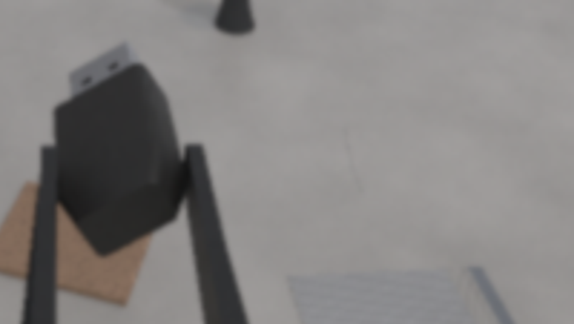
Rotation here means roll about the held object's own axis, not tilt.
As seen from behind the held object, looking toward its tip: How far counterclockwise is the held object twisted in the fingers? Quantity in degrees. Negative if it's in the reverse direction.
+31

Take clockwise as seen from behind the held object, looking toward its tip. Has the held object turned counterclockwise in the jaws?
yes

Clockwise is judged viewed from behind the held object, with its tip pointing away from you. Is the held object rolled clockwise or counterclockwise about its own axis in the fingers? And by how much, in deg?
counterclockwise, 31°
